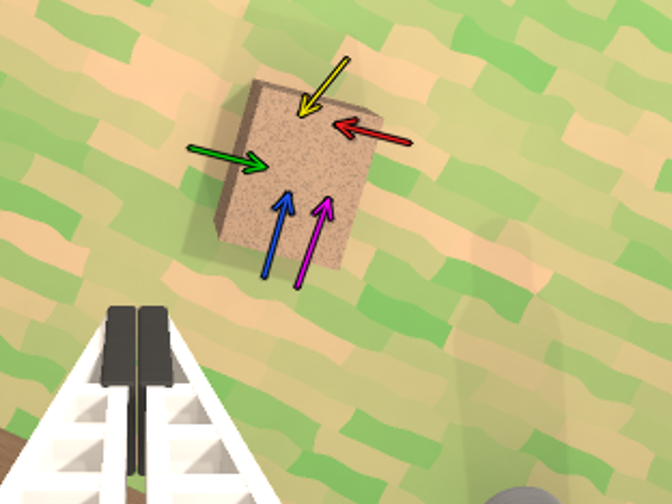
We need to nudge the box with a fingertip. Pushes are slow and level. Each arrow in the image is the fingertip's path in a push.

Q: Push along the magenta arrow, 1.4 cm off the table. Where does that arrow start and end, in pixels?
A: From [297, 287] to [328, 199]

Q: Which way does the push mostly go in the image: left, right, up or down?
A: up

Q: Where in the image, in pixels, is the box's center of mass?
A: [294, 172]

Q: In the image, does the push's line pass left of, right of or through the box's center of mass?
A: Right of it

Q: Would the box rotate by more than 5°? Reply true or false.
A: true
